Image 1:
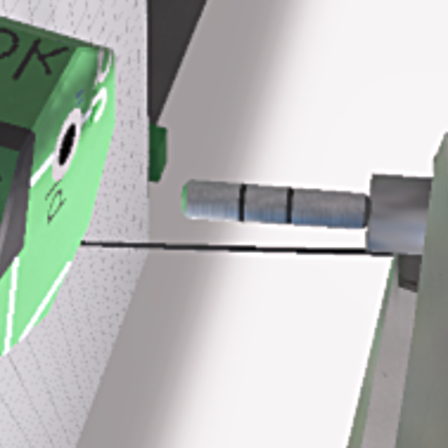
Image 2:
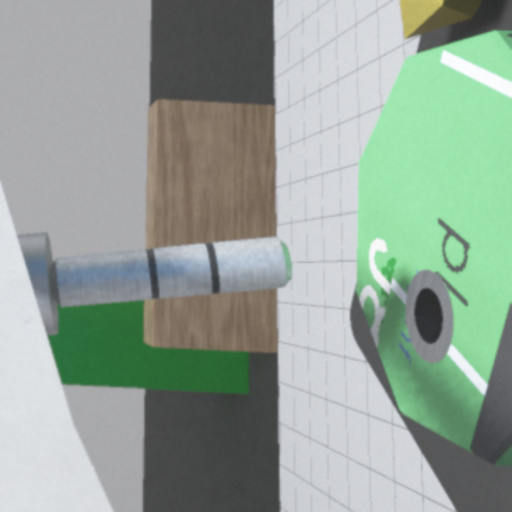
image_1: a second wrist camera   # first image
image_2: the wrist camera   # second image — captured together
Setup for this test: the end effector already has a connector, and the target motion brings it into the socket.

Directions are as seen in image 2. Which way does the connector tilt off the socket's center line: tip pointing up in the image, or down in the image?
Up

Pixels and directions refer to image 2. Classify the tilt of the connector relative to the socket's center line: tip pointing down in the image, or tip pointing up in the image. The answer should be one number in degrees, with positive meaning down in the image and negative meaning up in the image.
-7.9

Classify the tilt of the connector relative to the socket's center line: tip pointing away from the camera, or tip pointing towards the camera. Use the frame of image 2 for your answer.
Towards

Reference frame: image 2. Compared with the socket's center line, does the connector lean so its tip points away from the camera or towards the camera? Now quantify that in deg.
Towards, 8.7°

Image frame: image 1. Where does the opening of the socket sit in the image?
(67, 144)

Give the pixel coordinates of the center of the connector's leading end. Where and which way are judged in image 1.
(183, 198)

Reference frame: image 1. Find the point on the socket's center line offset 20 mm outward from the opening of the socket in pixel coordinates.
(198, 180)

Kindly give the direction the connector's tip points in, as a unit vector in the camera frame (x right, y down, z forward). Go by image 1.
[-0.99, -0.08, -0.13]

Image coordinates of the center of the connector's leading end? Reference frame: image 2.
(287, 261)

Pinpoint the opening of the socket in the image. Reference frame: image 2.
(428, 315)

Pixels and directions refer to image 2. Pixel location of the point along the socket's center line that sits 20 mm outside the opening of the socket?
(271, 307)

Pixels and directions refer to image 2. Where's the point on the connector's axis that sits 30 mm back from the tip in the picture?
(52, 282)

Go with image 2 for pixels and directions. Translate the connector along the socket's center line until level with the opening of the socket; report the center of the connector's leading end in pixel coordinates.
(429, 268)

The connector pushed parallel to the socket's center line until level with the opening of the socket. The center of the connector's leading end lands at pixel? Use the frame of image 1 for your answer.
(68, 167)

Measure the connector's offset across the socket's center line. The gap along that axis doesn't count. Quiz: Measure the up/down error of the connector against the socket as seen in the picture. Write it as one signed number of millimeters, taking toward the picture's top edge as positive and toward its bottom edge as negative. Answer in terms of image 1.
-3.3 mm

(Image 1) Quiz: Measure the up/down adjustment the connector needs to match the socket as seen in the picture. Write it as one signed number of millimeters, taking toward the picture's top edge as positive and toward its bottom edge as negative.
+3.3 mm
